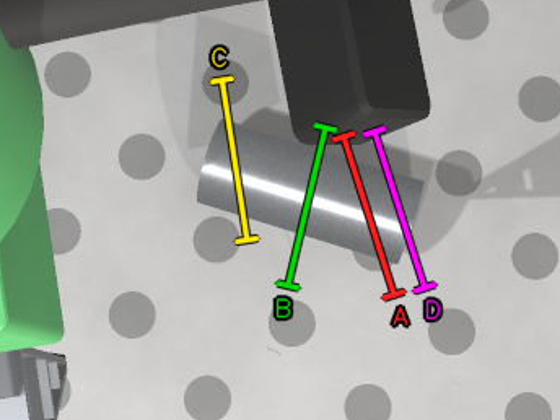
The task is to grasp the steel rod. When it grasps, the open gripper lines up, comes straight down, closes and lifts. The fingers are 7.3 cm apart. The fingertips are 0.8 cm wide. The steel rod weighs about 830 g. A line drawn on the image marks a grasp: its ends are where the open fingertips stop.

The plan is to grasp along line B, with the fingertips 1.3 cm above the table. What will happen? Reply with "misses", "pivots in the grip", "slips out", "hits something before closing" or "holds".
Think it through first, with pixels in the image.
Open fingertips: (287, 285) and (325, 127)
Way in: clear.
The fingers overlap it by 2.5 cm from their tips.
Width at the pads: 3.8 cm
Once gripped, the pads press on it head-on.
Weight: about 830 g
Center of mass: (310, 191), 0.0 cm horizontally from the middle of where it's gripped
The pads can hold that.
Answer: holds
